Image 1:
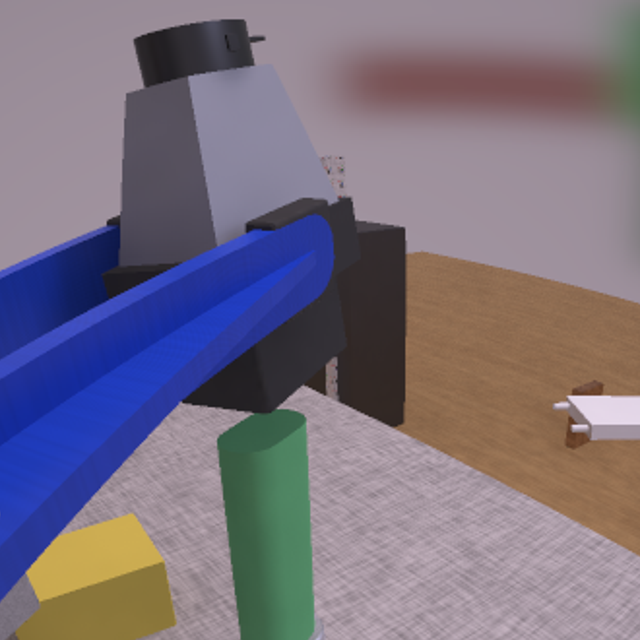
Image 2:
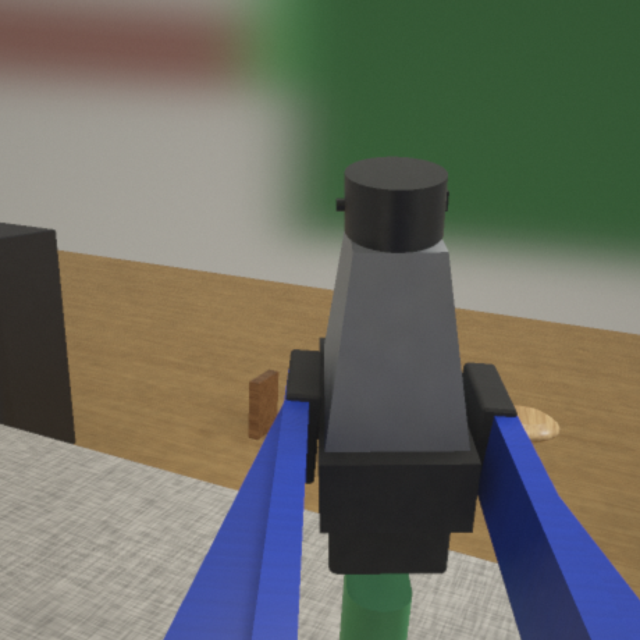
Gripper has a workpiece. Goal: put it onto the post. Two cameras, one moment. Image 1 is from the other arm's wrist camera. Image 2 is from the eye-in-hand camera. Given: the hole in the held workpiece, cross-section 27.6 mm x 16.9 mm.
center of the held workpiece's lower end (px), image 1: (266, 372)
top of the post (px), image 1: (262, 429)
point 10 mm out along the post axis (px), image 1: (259, 389)
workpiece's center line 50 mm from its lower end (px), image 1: (219, 157)
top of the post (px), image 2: (377, 575)
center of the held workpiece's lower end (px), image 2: (381, 520)
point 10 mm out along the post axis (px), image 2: (381, 539)
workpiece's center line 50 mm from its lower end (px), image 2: (389, 318)
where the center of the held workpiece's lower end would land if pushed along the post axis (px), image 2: (377, 567)
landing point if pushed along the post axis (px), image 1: (270, 424)

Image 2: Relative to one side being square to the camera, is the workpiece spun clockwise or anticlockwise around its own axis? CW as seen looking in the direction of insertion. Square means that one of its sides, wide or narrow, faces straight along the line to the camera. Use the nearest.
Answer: anticlockwise

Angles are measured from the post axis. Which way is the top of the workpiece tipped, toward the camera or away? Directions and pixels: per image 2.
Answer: toward

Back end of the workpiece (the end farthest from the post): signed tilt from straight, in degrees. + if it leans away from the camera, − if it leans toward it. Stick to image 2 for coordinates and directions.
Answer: -8°

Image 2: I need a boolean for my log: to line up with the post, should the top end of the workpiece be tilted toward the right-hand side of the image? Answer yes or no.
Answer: yes

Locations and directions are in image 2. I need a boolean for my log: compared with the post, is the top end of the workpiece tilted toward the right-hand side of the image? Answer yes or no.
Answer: no

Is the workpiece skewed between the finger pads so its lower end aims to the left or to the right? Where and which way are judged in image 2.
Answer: right

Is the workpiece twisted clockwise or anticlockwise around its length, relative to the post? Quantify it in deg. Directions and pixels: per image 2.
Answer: 0°

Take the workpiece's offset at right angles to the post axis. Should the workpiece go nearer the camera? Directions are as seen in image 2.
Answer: Yes

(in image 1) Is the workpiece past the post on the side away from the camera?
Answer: Yes
